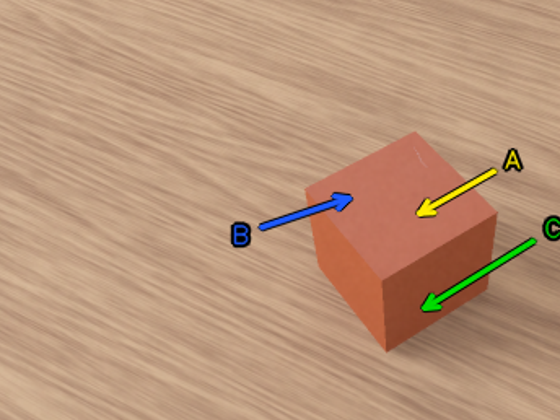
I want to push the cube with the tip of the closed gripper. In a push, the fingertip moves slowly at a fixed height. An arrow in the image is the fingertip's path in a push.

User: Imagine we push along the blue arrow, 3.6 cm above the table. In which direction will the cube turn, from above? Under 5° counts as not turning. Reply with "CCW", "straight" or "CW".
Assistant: CW
